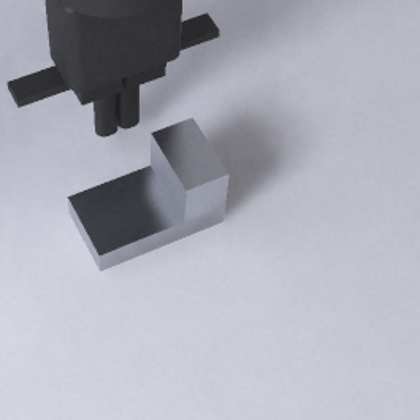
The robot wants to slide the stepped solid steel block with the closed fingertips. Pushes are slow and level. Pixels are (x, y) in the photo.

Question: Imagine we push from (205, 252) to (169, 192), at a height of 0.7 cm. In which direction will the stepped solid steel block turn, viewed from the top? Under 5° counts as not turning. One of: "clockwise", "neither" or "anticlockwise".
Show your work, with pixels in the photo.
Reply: In the photo, it goes mostly up.
The center of mass is at (162, 194). Projected to the push's height, it's at (161, 203).
The push's line passes right of the center of mass.
Pushing up, right of the center of mass, turns it counterclockwise.
Answer: anticlockwise
